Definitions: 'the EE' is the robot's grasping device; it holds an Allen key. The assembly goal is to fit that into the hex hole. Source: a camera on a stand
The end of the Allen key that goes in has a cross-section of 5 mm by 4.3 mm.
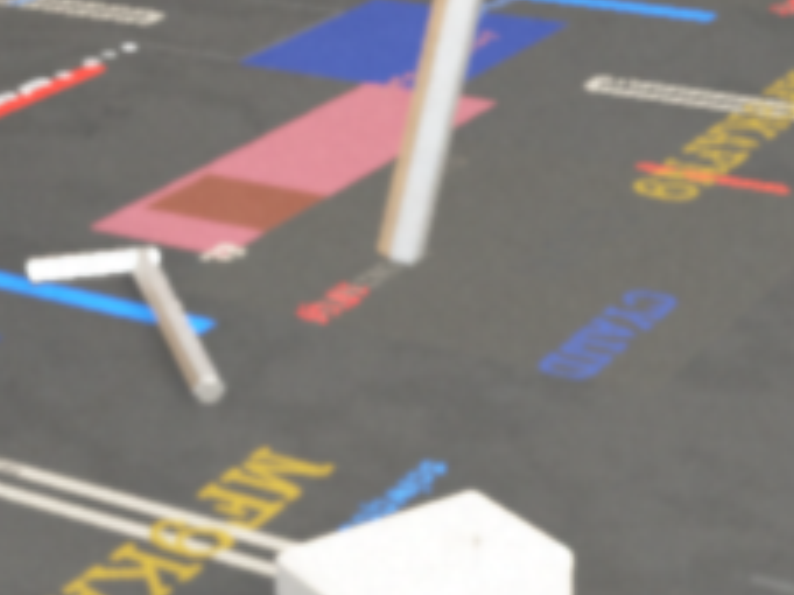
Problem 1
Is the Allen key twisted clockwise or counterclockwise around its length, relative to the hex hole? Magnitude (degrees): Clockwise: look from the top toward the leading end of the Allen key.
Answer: Can't tell exactly from this view: probably between 31° clockwise and 5° counterclockwise. A closer look or another angle would help.
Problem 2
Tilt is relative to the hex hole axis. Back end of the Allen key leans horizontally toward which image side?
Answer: Right
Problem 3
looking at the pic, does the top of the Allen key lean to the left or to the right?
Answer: right
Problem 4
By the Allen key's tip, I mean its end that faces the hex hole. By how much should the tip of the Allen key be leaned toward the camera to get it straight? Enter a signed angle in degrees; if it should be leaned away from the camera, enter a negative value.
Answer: -8°
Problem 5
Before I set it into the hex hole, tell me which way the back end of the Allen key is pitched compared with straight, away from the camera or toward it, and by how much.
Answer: Away from the camera by 8°
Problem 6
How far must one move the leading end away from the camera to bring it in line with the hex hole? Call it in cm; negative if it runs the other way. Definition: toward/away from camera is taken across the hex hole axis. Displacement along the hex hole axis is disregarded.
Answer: -0.45
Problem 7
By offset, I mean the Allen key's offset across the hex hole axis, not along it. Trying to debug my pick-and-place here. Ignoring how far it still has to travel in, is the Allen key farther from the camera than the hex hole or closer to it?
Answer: Farther
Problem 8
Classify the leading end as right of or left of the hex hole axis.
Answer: Left
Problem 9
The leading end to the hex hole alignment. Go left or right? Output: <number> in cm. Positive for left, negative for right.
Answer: -0.76
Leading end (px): (398, 257)
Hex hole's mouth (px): (461, 540)
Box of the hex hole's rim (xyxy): [437, 529, 486, 551]
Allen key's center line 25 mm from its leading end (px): (450, 33)
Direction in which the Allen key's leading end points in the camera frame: [-0.19, 0.92, 0.35]
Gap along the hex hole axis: 3.29 cm
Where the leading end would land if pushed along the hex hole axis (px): (396, 520)
